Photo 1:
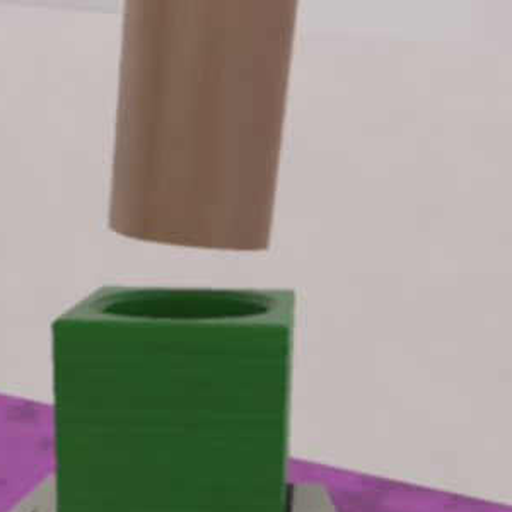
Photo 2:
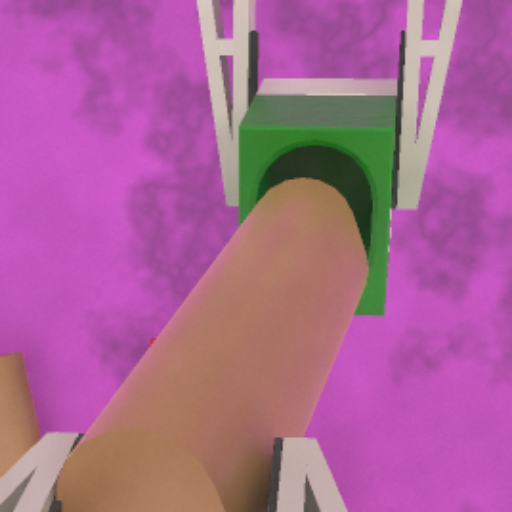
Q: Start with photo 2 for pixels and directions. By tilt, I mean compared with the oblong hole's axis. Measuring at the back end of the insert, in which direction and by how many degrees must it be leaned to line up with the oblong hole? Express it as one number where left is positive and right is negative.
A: -5°
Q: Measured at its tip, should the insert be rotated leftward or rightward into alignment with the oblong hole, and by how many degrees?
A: Leftward, 5°
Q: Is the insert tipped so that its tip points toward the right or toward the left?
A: Its tip points toward the right.
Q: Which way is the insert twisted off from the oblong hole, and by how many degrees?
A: Counterclockwise, 21°
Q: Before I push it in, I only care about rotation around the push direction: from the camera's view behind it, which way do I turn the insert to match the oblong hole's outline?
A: Clockwise
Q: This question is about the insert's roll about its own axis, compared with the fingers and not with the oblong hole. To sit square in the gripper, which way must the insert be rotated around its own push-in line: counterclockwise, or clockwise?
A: It must be rotated clockwise, by 20 degrees.
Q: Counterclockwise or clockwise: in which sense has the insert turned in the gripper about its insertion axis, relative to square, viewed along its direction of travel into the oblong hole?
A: Counterclockwise
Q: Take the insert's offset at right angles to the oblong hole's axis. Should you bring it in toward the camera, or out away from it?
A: In toward the camera
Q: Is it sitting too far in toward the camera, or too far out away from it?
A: Too far out away from it
